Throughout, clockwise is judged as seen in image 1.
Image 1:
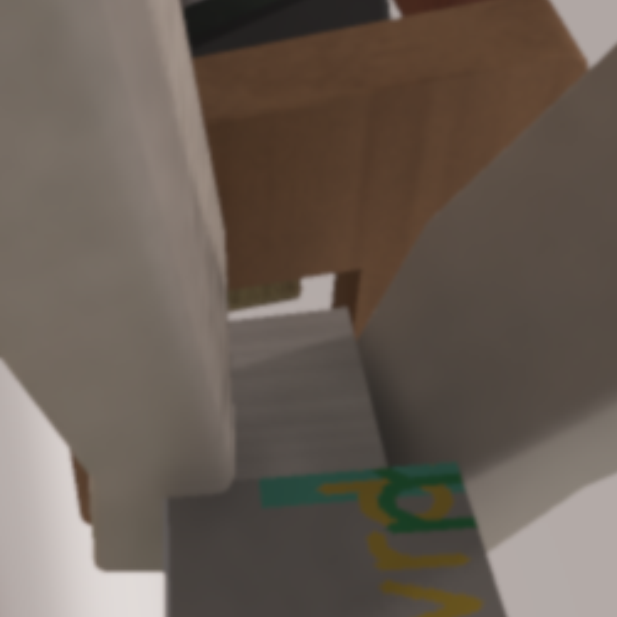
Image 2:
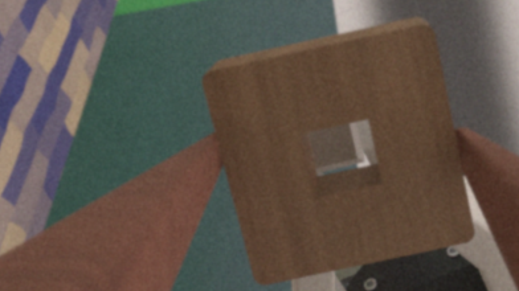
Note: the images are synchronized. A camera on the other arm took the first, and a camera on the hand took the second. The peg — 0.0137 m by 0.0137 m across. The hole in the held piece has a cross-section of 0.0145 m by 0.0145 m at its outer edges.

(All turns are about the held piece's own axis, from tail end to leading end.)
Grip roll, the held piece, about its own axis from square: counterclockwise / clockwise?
clockwise
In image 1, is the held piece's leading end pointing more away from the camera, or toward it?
toward
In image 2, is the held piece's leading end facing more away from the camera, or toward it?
away
